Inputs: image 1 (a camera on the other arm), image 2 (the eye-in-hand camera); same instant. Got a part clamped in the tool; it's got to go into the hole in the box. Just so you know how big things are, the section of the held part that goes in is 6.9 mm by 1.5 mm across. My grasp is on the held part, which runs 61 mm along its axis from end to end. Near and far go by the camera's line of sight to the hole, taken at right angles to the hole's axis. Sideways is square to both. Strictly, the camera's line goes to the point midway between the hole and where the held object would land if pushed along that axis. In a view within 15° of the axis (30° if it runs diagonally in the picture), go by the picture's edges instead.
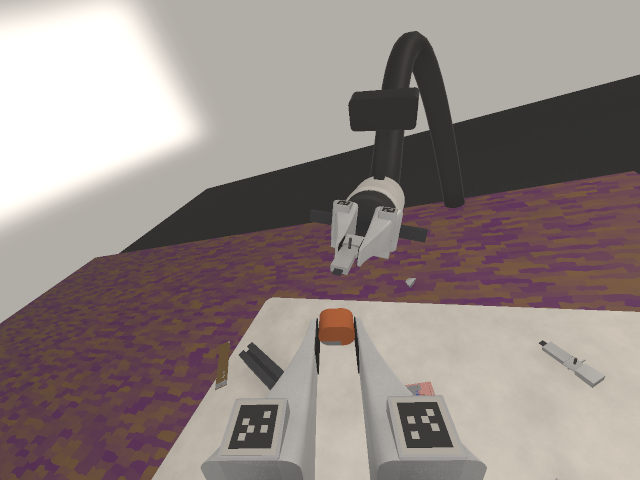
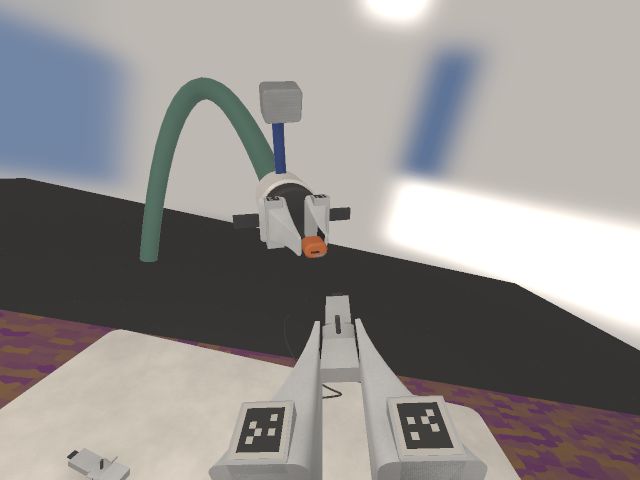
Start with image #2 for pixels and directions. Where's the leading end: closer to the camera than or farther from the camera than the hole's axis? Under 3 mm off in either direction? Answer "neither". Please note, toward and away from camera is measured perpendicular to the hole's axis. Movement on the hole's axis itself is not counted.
farther
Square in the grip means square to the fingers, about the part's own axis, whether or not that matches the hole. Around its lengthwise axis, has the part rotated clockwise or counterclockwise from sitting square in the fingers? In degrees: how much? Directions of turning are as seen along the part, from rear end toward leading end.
0°
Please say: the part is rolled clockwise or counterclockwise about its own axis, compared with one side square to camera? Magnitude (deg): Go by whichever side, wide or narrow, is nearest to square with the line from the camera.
Can't tell exactly from this view: probably between 4° clockwise and 29° counterclockwise. I'd look again from closer, or from another side.
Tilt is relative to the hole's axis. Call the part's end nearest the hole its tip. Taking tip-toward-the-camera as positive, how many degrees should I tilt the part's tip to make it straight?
10 degrees
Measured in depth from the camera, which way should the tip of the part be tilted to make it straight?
Toward the camera
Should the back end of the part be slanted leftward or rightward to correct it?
It should be slanted rightward.
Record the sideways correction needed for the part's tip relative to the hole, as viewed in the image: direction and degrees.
Left, 16°
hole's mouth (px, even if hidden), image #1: [338, 315]
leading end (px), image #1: [336, 274]
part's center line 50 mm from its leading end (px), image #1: [352, 244]
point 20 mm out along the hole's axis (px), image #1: [337, 294]
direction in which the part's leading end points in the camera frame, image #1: [-0.36, 0.44, -0.83]
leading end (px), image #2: [337, 293]
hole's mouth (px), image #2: [315, 252]
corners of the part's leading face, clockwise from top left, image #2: [331, 293], [342, 292], [342, 294], [331, 295]
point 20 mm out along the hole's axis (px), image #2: [322, 264]
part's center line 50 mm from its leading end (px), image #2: [339, 355]
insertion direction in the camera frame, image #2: [-0.29, -0.40, 0.87]
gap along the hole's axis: 50.9 mm
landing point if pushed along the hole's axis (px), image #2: [315, 257]
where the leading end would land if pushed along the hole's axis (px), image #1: [338, 322]
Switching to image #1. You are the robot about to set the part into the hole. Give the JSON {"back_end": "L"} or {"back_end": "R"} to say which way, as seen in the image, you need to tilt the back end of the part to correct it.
{"back_end": "L"}
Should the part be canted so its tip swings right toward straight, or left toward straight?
Right
